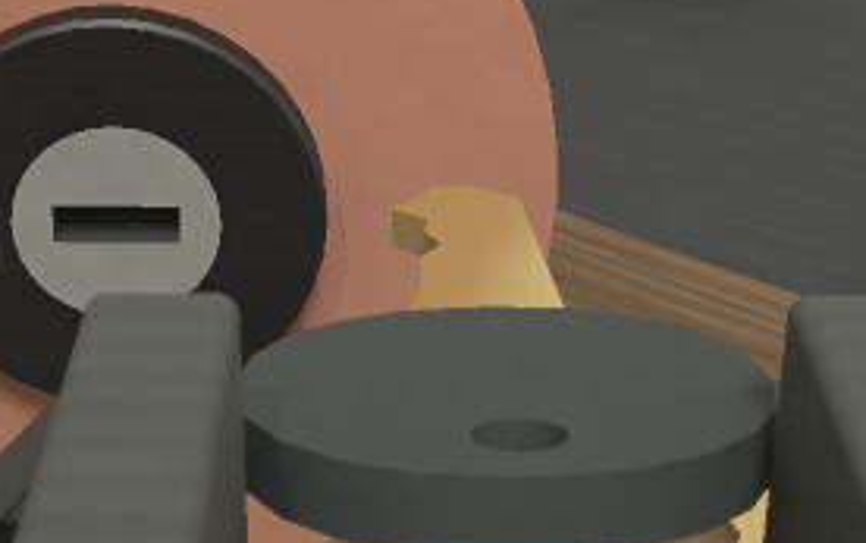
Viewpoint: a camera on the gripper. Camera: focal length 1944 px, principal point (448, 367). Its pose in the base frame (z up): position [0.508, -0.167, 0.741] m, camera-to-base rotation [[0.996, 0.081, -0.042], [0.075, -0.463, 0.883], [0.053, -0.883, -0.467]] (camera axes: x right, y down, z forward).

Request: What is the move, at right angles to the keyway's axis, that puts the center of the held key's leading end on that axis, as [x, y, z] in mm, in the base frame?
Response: [-21.5, -3.8, -6.2]

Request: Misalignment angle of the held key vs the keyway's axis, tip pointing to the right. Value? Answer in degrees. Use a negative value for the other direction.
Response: 2

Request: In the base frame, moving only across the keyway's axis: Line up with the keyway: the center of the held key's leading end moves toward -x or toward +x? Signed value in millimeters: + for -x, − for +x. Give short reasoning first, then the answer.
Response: Move to the right ≈ -22.1 mm, along [0.98, 0.17, 0.06]
Move away from the viewer ≈ 4.8 mm, along [0.06, 0.01, -1.00]
x: -22.1 × 0.98 + 4.8 × 0.06 = -21.4 mm
So: 21.4

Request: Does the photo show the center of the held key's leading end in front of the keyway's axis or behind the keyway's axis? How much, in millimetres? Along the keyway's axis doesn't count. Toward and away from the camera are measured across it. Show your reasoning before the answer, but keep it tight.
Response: Tip at (449, 205), keyway at (116, 224)
Gap along the axis ≈ 10.5 mm
Pushed straight in, it lands at (434, 145)
Its miss has a component of 63.9 px toward the viewer
Scale that way ≈ 13.41 px/mm
Offset = 63.9 / 13.41 = 4.8 mm
So: in front, 4.8 mm

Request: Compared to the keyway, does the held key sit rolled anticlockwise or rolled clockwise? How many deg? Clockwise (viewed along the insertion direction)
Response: anticlockwise, 2°

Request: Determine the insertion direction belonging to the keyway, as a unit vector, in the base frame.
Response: [-0.17, 0.98, 0.00]

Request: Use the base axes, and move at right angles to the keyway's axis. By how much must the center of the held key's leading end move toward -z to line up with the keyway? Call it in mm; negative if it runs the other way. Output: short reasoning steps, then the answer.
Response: Move to the right ≈ -22.1 mm, along [0.98, 0.17, 0.06]
Move away from the viewer ≈ 4.8 mm, along [0.06, 0.01, -1.00]
z: -22.1 × 0.06 + 4.8 × -1.0 = -6.1 mm
So: 6.1

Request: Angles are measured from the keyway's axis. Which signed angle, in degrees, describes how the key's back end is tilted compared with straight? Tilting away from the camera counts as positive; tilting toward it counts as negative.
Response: -10°

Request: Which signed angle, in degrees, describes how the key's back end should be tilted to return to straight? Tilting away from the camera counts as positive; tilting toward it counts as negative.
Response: +10°

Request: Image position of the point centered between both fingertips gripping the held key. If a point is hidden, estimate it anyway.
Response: (508, 451)

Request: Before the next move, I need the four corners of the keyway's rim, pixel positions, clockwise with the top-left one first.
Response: (52, 205), (180, 206), (180, 243), (53, 242)

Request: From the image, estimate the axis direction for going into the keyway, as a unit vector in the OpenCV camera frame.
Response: [-0.10, -0.47, 0.88]

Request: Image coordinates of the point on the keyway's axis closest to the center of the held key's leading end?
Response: (108, 290)
